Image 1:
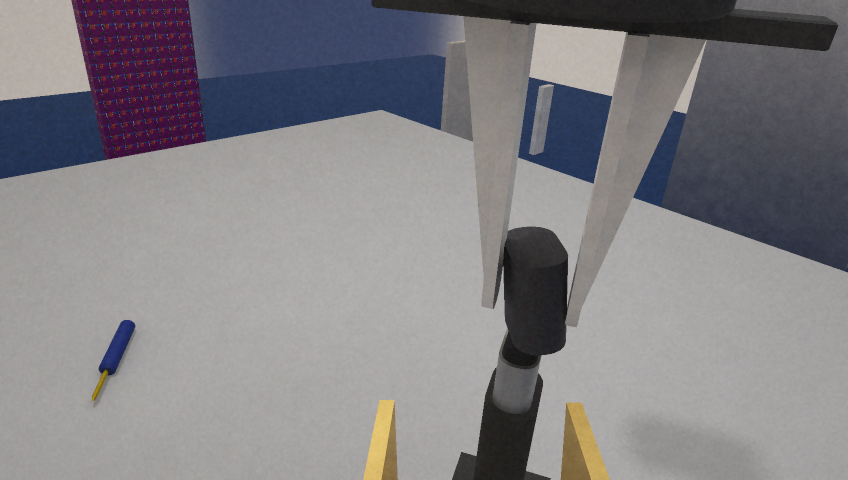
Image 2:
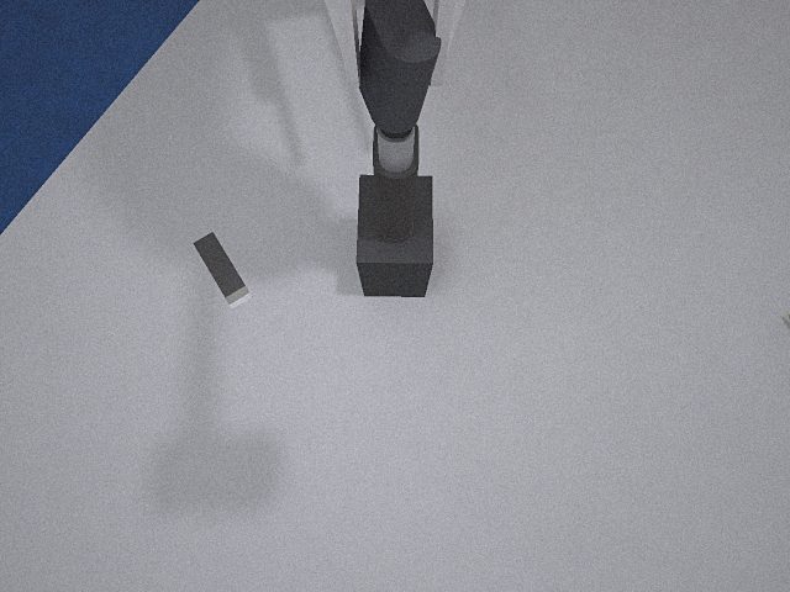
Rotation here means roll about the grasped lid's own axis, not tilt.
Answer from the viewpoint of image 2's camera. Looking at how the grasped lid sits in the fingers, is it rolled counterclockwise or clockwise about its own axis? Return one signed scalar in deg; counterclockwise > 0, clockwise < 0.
20.7
